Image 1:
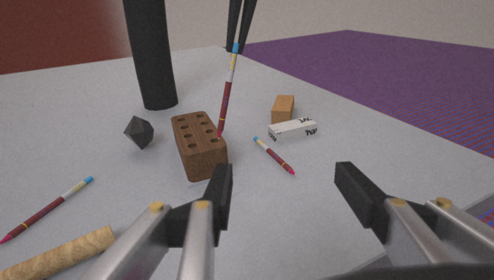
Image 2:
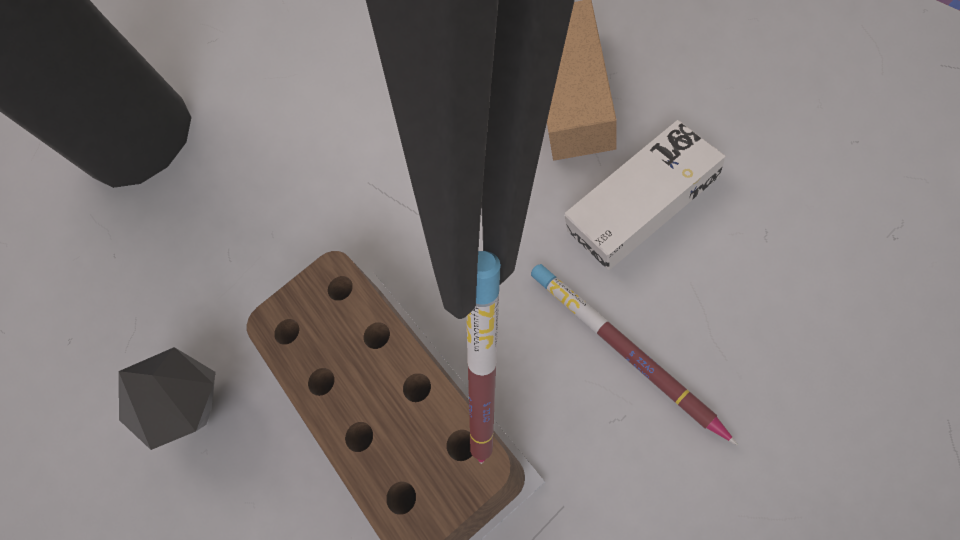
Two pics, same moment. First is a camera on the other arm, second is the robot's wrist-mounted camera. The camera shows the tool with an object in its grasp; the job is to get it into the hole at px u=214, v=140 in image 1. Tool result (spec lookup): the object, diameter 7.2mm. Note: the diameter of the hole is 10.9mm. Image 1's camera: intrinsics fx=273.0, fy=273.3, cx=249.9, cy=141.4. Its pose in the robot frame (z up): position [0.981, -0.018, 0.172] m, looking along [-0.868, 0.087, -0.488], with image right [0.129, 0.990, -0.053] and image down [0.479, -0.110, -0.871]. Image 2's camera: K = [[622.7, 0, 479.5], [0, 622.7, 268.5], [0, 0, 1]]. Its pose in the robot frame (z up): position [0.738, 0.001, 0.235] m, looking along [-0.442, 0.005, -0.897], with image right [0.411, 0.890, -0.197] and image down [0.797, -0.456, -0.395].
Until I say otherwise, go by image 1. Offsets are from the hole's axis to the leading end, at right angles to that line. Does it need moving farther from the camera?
Yes.
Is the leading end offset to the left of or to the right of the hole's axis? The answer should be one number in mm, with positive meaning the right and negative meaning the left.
+4
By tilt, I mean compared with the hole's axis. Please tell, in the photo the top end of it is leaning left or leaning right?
right
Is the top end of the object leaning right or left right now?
Right
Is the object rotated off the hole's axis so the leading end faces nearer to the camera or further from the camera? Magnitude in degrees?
8 deg nearer
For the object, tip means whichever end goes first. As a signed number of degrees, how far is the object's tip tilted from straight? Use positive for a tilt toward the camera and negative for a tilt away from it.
+8°
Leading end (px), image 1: (218, 139)
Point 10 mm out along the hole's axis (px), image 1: (213, 133)
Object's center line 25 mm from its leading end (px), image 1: (222, 119)
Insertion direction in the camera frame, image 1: [0.05, 0.87, 0.49]
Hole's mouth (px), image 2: (461, 445)
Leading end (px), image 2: (481, 462)
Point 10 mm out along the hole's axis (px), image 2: (454, 441)
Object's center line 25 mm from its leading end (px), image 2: (481, 432)
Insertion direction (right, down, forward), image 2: [0.20, 0.40, 0.90]
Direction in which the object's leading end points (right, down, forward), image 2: [0.00, 0.62, 0.79]
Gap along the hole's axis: 6 mm
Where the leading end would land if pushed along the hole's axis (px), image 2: (484, 464)
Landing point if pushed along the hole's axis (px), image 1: (219, 143)
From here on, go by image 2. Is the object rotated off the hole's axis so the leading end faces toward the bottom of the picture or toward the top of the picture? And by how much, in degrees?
14 deg down
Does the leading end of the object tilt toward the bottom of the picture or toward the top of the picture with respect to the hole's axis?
Down
